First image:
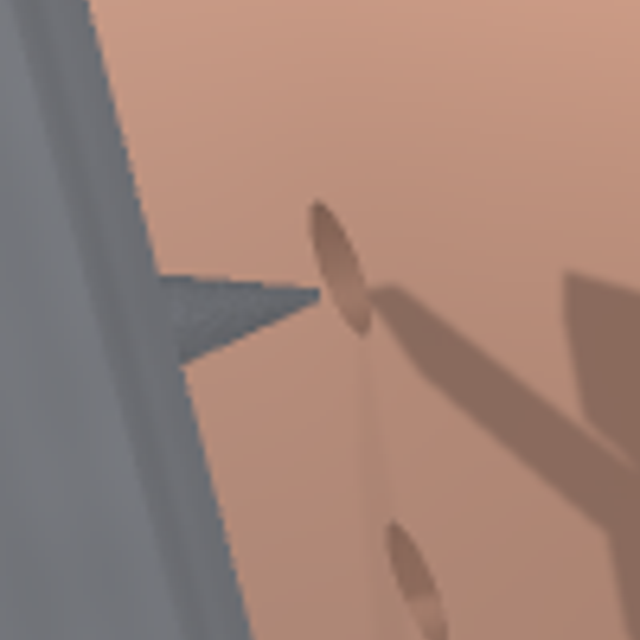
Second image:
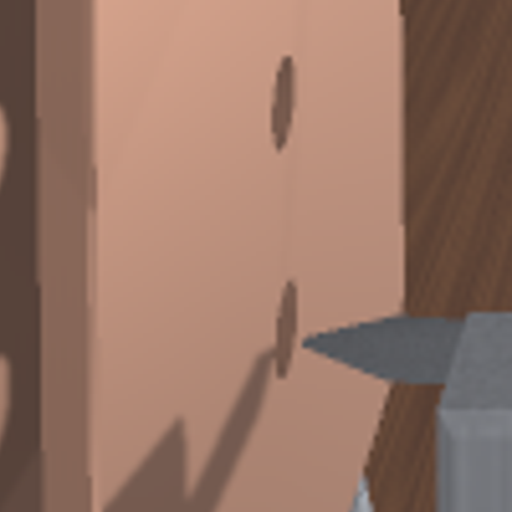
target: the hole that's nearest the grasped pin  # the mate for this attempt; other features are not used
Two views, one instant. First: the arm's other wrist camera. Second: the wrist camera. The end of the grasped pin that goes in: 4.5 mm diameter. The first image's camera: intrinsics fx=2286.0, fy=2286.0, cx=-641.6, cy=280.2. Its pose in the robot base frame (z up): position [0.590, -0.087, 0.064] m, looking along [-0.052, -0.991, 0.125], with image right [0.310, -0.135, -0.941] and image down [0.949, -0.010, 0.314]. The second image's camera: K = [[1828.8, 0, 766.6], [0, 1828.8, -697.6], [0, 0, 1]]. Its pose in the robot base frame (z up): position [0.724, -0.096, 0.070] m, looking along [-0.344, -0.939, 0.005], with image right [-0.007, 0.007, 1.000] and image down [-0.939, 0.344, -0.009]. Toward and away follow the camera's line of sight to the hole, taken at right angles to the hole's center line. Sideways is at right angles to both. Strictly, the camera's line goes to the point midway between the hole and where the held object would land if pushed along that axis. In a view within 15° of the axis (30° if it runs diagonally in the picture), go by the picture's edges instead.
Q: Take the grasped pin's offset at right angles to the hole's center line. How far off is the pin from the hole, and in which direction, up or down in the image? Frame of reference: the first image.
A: 0.9 mm down
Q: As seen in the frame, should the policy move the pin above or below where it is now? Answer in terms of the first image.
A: Above
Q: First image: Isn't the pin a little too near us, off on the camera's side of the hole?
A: Yes
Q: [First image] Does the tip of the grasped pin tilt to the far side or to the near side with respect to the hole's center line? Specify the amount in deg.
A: 1 deg to the near side
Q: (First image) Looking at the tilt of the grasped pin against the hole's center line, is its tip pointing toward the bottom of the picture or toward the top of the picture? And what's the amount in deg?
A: 8 deg down
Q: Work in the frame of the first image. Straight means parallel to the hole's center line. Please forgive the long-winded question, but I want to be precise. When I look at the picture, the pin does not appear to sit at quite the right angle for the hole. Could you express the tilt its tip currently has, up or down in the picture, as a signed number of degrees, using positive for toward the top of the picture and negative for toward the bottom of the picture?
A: -8°
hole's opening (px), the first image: (339, 268)
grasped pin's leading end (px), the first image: (318, 294)
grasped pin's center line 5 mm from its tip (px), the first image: (211, 313)
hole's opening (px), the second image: (286, 328)
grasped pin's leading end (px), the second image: (303, 342)
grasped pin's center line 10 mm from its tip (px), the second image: (433, 350)
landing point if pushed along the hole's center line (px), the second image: (279, 342)
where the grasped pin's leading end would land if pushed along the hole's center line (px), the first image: (356, 283)
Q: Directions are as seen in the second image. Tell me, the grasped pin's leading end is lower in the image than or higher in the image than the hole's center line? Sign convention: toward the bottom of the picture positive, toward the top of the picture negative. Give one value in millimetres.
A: +0.9
